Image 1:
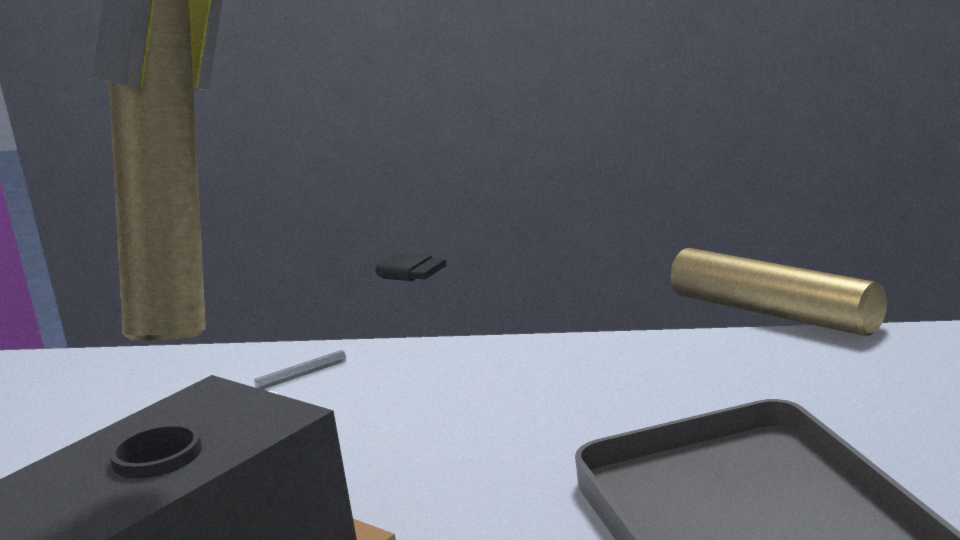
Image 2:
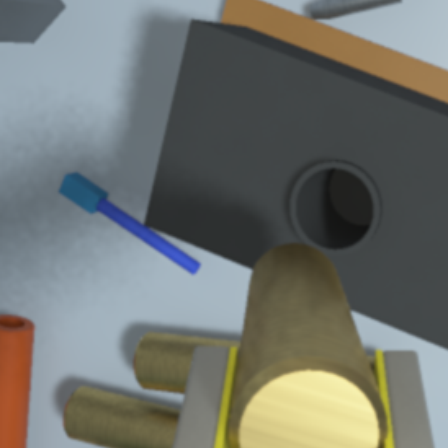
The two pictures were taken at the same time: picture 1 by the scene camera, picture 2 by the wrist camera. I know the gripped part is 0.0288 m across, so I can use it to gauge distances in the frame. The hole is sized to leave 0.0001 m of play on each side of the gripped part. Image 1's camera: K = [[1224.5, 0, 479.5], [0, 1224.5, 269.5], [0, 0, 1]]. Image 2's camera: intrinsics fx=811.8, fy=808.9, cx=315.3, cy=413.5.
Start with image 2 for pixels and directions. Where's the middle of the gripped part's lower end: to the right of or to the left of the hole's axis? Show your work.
Tip at (294, 287), hole at (334, 209)
Gap along the axis ≈ 45.7 mm
Pushed straight in, it lands at (328, 257)
Its miss has a component of 5.4 px to the left
Scale that way ≈ 2.67 px/mm
Offset = 5.4 / 2.67 = 2.0 mm
Answer: left
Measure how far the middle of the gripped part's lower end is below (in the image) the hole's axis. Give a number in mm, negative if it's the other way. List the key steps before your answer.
Tip at (294, 287), hole at (334, 209)
Gap along the axis ≈ 45.7 mm
Pushed straight in, it lands at (328, 257)
Its miss has a component of 47.9 px toward the bottom of the picture
Scale that way ≈ 2.75 px/mm
Offset = 47.9 / 2.75 = 17.4 mm
Answer: 17.4
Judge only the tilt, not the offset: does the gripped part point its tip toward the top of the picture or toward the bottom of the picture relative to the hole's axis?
down
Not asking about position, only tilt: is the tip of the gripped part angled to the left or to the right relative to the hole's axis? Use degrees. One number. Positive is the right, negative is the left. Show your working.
Tip at (294, 287)
50 mm back along its center line: (298, 328)
If it were straight, that would be at (242, 332)
The difference has a component of 54.0 px to the right
At about 3.64 px/mm, that's 54.0 / 3.64 = 14.8 mm
Its back end leans asin(14.8 / 50) = 17° that way, so its tip points to the left
Answer: -17
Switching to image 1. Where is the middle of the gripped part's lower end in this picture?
(164, 336)
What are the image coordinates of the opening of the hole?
(154, 444)
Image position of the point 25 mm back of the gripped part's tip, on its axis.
(161, 266)
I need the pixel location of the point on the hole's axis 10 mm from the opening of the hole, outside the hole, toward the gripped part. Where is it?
(149, 420)
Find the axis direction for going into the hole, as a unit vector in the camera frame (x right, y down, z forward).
[0.12, 0.94, 0.33]
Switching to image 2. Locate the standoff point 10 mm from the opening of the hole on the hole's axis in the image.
(327, 214)
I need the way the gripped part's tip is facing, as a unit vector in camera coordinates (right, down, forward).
[-0.05, -0.36, 0.93]
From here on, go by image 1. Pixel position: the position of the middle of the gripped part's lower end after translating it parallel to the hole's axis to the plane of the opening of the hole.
(190, 450)
